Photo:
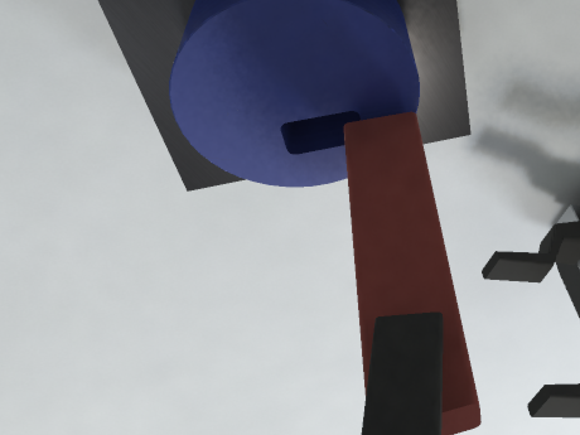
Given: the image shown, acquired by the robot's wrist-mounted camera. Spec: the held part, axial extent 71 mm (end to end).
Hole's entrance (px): (323, 132)
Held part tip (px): (382, 130)
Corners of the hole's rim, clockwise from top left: (278, 124), (358, 109), (365, 141), (288, 156)
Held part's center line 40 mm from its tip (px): (402, 266)
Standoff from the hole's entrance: 3 mm
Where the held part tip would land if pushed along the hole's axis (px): (381, 123)
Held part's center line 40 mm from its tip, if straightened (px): (400, 255)
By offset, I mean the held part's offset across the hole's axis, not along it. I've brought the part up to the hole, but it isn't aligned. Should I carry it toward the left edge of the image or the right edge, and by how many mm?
The left edge, 14 mm
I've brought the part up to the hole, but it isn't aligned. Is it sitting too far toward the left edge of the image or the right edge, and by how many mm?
The right edge, 14 mm
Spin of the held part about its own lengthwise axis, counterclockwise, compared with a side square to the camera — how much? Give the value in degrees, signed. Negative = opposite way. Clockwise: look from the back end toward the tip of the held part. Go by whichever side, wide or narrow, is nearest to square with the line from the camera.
1.6
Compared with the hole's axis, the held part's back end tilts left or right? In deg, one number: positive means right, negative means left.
0.5
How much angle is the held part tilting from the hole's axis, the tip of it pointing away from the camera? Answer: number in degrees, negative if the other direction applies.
-4.9
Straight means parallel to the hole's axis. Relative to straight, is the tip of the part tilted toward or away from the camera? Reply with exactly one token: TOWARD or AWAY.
TOWARD
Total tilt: 4.9°
